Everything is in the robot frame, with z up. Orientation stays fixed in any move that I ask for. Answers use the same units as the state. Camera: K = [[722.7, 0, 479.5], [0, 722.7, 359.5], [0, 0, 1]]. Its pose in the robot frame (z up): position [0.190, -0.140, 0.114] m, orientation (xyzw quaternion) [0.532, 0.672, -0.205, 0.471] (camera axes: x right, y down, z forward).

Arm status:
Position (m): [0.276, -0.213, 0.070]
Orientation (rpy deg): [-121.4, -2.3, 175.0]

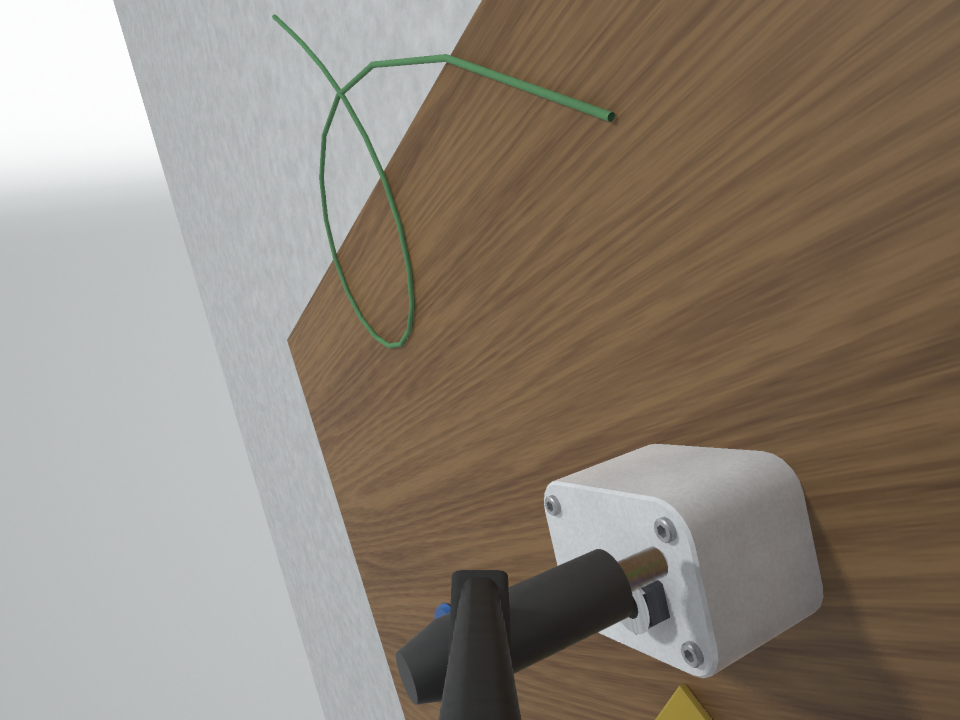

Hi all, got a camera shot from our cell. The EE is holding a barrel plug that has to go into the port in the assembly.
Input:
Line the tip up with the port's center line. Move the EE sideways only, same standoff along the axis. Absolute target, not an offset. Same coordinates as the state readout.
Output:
[0.292, -0.220, 0.070]
